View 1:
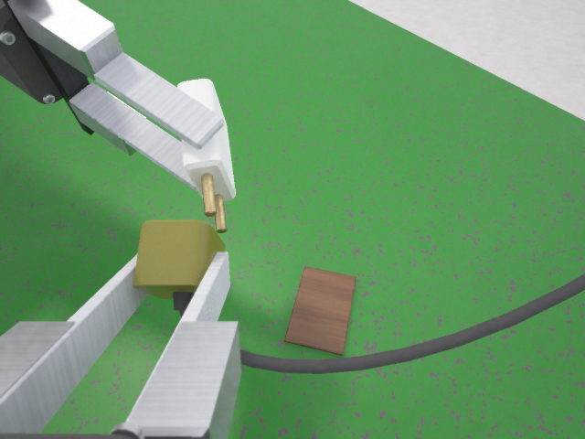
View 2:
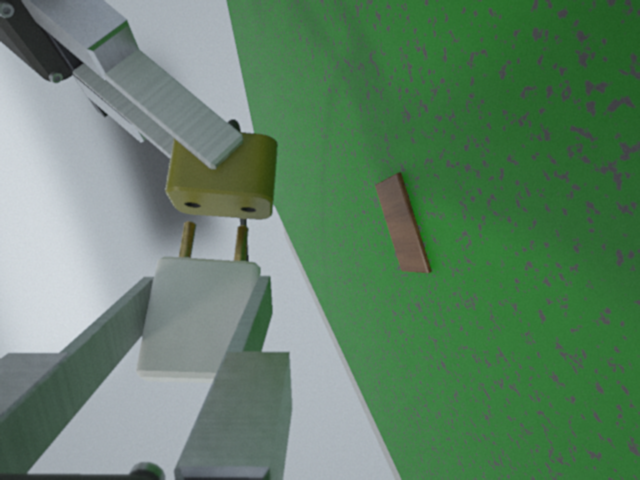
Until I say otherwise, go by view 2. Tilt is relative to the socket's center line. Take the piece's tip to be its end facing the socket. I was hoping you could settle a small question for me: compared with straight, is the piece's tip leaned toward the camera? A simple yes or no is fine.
No
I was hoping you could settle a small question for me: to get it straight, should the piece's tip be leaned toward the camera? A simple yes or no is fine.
Yes
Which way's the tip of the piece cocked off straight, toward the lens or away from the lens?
Away
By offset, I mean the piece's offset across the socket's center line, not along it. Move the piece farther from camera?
No
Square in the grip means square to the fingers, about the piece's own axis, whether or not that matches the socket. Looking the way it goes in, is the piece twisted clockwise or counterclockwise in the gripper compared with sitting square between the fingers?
It's twisted clockwise in the gripper.
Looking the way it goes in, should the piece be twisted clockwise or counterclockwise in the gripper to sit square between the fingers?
It should be twisted counterclockwise in the gripper.
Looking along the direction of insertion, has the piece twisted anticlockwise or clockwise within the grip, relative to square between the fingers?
clockwise
